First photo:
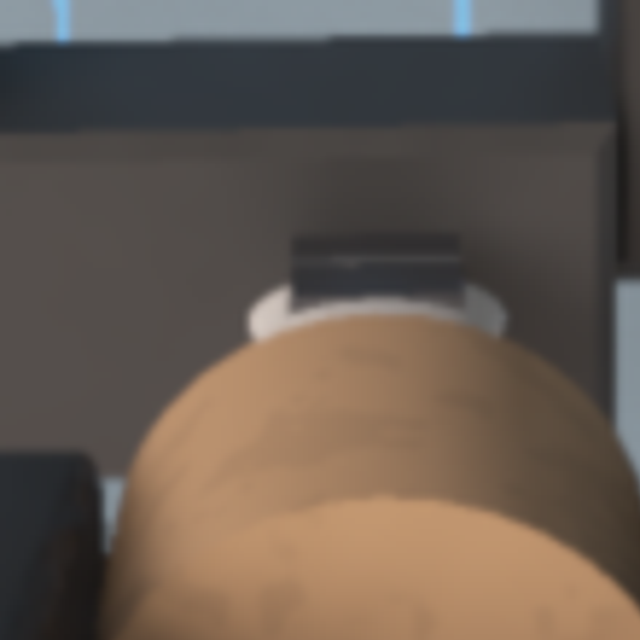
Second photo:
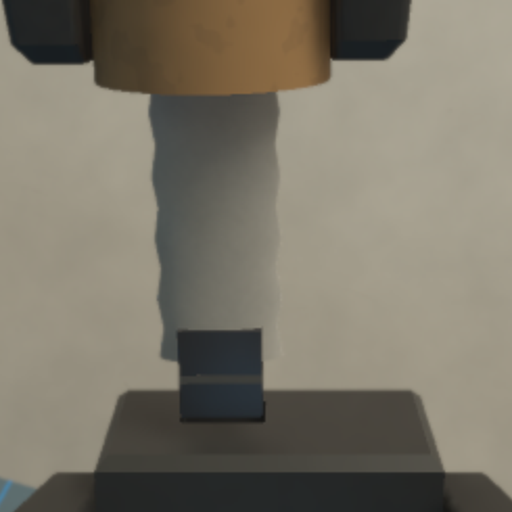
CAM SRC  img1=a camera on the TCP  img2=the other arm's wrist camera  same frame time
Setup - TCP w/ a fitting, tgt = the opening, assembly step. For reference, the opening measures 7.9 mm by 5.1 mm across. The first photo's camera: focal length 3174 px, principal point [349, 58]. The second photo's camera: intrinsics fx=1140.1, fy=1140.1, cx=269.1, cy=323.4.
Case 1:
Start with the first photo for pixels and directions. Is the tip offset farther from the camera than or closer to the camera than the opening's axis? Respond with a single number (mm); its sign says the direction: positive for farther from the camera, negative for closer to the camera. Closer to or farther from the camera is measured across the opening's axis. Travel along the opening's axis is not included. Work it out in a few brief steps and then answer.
The first photo: tip at [376, 279], opening at [381, 353]
The second photo: tip at [222, 408], opening at [223, 411]
Let g be the gap along the axis, d the offset away from the first photo's camera, and s the offset to the right in the first photo
s ≈ -0.3 mm
In the first photo it looks -3.2 mm out along the axis: 0.36 g + 0.93 d = -3.2
In the second photo it looks 0.3 mm out along the axis: 0.92 g + 0.4 d + 0.03 s = 0.3
Solving: g = 2.2 mm, d = -4.3 mm
So: -4.3
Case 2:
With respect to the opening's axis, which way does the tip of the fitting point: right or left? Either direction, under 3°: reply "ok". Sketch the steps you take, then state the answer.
Tip at [376, 279]
30 mm back along its center line: [383, 578]
If it were straight, that would be at [371, 578]
The difference has a component of 11.6 px right
At about 29.0 px/mm, that's 11.6 / 29.0 = 0.4 mm
Its rear end leans asin(0.4 / 30) = 1° that way, so its tip points left
So: ok
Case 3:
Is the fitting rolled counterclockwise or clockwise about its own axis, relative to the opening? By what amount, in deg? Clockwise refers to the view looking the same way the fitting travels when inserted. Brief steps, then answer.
Across its tip, its midline runs from [293, 280] to [459, 277]
Matched to the opening, that would run from [293, 280] to [459, 277]
So it's rolled about 0°
So: 0°
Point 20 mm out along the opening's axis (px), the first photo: [379, 543]
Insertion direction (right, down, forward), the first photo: [0.01, -0.28, 0.96]
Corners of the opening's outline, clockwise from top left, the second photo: [183, 401], [265, 401], [265, 422], [179, 422]
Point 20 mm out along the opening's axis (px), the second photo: [220, 200]
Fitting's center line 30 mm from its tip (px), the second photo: [212, 63]
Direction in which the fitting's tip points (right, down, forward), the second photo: [0.01, 0.94, 0.33]
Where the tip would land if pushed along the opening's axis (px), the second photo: [223, 431]
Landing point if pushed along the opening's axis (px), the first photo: [376, 262]
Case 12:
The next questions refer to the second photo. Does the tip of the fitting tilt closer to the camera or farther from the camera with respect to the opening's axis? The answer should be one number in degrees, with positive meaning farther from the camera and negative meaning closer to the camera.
0
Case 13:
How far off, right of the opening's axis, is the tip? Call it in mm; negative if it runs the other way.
-0.1
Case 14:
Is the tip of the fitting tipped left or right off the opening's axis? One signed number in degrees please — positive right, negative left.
1
